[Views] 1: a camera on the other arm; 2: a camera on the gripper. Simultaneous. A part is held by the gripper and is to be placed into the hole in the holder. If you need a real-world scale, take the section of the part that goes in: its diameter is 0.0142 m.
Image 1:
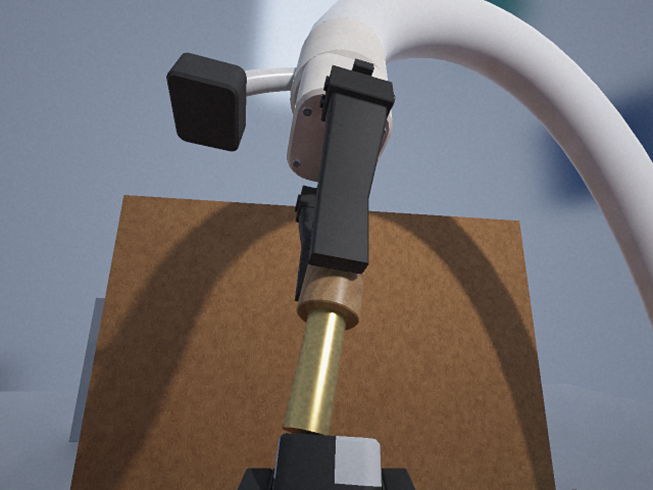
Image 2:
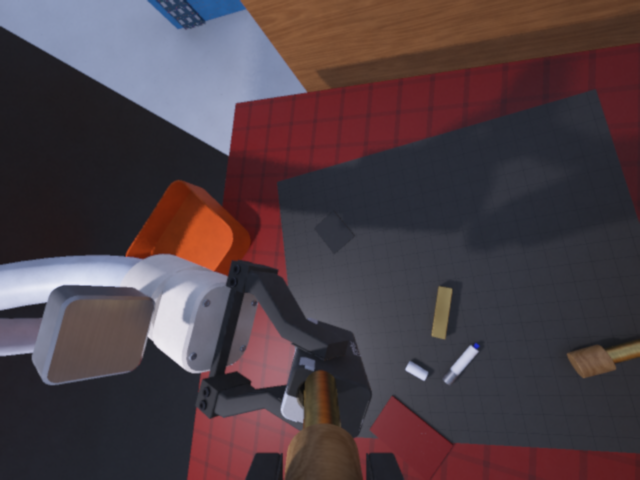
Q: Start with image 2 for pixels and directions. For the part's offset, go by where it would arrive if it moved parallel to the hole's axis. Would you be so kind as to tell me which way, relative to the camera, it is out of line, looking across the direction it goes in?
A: Toward the camera
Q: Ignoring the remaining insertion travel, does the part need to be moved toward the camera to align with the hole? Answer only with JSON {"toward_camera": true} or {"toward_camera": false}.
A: {"toward_camera": false}
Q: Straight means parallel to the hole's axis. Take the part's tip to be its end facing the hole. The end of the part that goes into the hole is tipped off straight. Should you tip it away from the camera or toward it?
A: away
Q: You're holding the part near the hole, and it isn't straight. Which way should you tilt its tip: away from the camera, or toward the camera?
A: away
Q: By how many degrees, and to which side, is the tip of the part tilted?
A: 2° to the left
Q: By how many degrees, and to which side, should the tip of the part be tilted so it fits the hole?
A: 2° to the right
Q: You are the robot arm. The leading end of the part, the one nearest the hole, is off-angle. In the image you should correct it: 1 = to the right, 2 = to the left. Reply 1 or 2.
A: 1
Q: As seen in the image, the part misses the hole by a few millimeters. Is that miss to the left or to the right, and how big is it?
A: To the right, 2.9 mm
